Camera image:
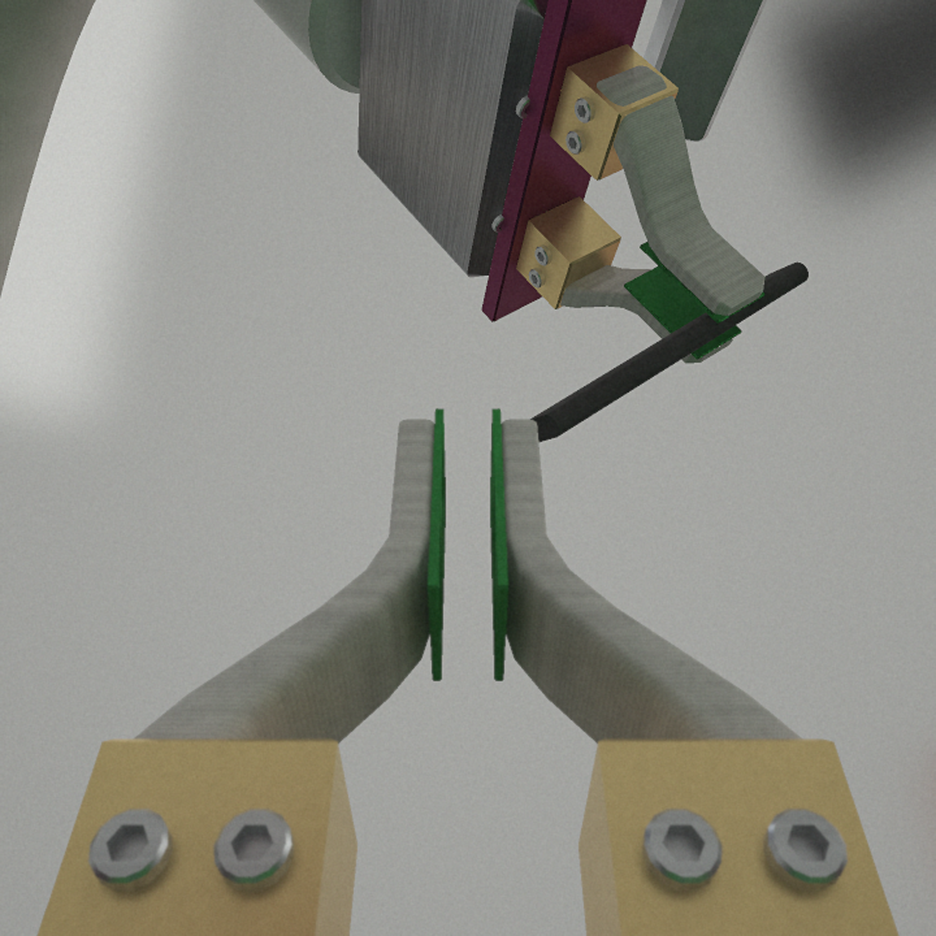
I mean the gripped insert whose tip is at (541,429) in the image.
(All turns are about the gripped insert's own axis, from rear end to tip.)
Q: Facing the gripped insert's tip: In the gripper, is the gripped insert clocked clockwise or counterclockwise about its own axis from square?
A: Clockwise
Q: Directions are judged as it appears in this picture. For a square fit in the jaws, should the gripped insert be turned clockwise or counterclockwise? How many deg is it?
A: 28 deg counterclockwise
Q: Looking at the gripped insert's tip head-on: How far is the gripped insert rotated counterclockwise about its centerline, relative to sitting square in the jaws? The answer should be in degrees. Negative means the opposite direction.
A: -28
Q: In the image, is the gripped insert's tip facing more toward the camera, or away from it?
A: Toward
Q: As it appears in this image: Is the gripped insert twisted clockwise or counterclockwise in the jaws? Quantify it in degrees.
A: 28 deg clockwise
